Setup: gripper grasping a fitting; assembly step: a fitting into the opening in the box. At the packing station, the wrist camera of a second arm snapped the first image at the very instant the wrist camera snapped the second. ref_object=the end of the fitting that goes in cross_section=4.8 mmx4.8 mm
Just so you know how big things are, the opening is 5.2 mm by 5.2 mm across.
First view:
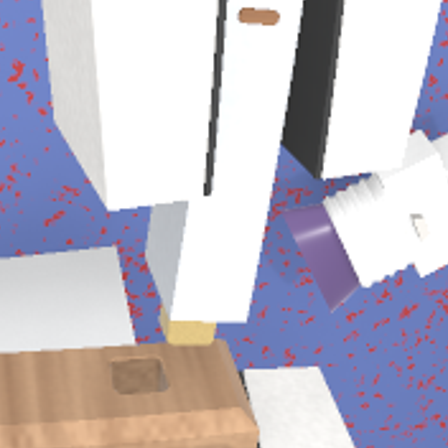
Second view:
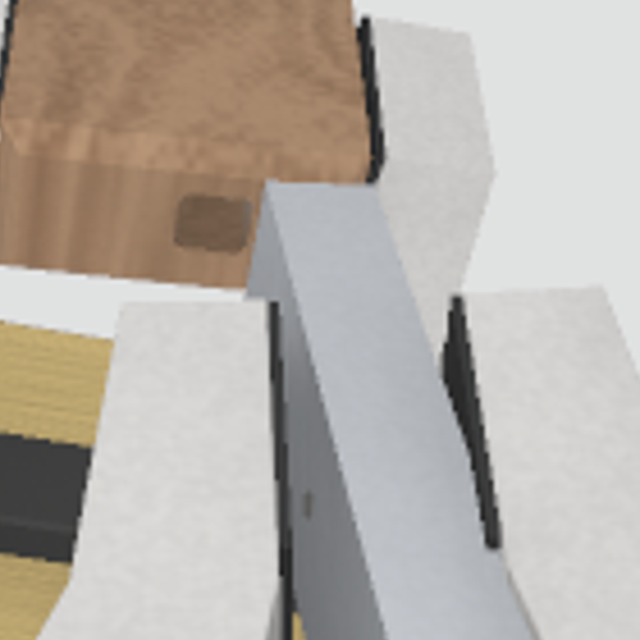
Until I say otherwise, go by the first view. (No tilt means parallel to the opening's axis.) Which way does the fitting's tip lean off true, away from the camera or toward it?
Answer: Toward
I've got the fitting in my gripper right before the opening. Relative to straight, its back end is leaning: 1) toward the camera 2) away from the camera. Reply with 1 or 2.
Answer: 2
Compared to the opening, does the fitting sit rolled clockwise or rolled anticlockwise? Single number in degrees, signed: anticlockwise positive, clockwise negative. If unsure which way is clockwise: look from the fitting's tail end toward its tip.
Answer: 0
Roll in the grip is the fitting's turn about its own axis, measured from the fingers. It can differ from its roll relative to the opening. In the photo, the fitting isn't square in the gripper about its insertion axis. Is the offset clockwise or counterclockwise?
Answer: Clockwise
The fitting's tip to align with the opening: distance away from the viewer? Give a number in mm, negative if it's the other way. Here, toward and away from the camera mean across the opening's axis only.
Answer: -4.4
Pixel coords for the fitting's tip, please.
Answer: (185, 332)
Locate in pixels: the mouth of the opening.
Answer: (138, 374)
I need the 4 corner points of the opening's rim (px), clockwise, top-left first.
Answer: (108, 359), (160, 355), (169, 389), (116, 393)
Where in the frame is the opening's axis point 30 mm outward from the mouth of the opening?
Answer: (156, 91)
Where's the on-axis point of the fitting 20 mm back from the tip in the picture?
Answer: (216, 144)
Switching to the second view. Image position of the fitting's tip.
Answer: (293, 219)
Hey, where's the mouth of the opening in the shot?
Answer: (213, 225)
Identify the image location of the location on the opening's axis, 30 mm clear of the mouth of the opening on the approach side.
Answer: (217, 554)
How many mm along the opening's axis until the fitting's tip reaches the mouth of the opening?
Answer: 2.2 mm
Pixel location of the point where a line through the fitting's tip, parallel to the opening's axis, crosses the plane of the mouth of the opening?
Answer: (291, 198)
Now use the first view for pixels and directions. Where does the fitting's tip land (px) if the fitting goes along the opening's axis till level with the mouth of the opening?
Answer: (183, 349)
